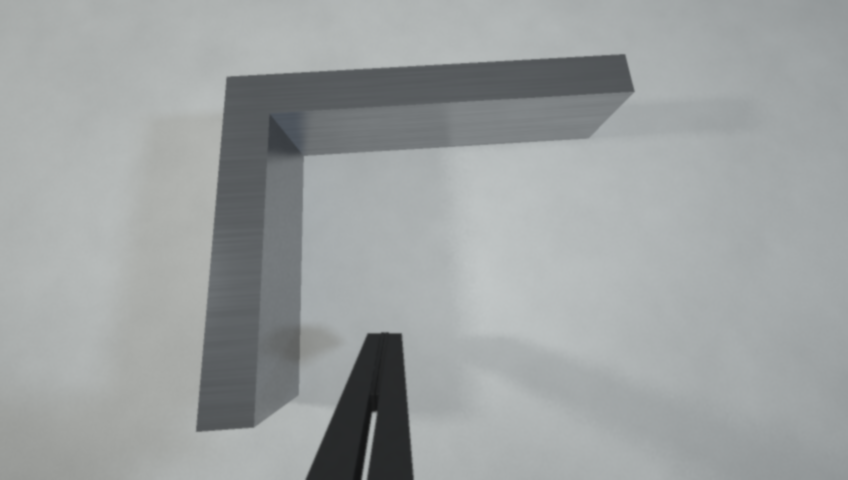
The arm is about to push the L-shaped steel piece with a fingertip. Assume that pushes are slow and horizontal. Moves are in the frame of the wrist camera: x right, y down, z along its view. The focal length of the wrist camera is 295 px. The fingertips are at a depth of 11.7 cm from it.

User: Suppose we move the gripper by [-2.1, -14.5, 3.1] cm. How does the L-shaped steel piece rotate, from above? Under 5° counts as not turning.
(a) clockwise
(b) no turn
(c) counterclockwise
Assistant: b

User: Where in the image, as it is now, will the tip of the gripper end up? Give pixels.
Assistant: [351, 30]

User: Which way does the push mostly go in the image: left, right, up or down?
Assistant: up

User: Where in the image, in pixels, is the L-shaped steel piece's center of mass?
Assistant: [366, 167]

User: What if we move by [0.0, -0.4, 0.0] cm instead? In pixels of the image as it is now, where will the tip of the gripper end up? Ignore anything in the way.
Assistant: [385, 330]

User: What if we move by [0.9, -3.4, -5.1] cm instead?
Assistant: [397, 262]
